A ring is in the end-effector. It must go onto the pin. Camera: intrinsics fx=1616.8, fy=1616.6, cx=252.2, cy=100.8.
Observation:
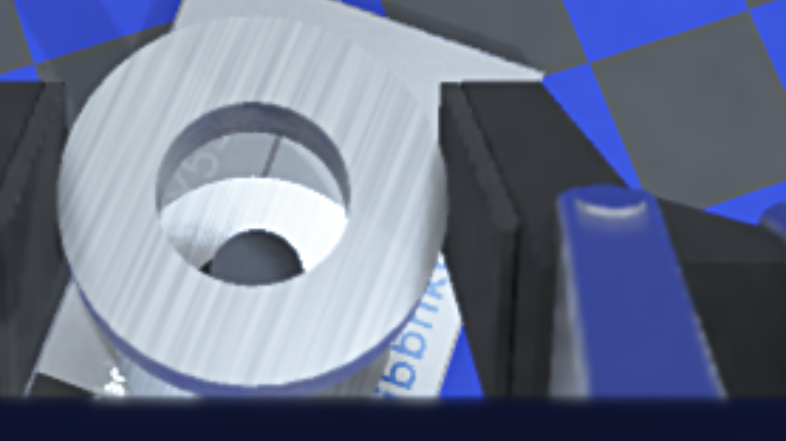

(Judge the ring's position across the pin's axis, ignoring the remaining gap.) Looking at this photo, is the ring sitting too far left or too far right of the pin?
It's sitting too far left.

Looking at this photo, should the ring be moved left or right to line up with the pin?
It should be moved right.

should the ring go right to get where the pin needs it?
yes

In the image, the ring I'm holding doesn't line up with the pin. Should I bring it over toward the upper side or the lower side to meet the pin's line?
lower

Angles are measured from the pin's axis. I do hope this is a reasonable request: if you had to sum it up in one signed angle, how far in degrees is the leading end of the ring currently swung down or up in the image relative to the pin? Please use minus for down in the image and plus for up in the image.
-6.0°
